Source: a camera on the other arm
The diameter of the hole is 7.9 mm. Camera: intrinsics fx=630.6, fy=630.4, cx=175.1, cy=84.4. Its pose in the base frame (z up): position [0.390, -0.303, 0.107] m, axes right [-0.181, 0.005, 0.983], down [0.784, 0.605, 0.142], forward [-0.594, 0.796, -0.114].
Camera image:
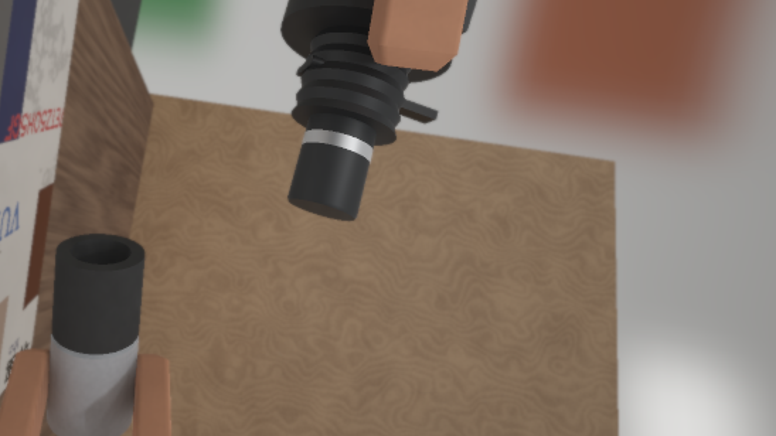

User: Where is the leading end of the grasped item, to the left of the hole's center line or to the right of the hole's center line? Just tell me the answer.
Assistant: right
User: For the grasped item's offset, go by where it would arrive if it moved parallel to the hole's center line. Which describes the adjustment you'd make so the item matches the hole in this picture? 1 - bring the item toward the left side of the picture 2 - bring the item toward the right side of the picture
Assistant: 1
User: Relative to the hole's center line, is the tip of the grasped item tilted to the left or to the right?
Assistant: left
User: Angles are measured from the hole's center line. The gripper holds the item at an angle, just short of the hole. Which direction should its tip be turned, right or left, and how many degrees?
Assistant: Right, 12 degrees
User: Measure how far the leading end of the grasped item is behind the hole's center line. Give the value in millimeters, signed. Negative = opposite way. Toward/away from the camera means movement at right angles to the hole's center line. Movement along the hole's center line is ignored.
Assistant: -9.1
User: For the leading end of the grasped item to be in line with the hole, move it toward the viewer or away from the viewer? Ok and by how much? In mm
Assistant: away, 9.1 mm
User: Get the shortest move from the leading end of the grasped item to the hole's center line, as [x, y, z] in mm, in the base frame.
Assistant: [-4.7, 6.1, -26.0]
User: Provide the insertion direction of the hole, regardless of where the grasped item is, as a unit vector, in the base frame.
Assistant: [0.70, 0.72, 0.04]
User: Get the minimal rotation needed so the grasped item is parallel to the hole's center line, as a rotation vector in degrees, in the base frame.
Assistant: [7, -8, 27]
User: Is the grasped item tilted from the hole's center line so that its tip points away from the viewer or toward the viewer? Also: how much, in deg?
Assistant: toward, 27°
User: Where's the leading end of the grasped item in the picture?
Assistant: (320, 210)
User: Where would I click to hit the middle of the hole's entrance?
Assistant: (100, 251)
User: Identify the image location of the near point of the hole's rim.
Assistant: (94, 264)
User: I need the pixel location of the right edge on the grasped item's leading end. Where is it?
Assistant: (355, 221)
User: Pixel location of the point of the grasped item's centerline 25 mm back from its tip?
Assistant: (371, 11)
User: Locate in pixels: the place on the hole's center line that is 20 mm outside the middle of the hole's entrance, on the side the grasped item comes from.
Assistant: (110, 99)
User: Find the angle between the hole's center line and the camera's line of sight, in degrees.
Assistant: 66°
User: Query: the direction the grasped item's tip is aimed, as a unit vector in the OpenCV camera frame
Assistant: [-0.31, 0.91, -0.29]
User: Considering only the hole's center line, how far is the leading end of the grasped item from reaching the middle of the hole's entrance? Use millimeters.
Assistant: 11.6 mm
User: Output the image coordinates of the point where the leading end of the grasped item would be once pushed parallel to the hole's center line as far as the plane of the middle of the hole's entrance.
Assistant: (308, 308)
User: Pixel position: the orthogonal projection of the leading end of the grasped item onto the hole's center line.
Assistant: (106, 164)
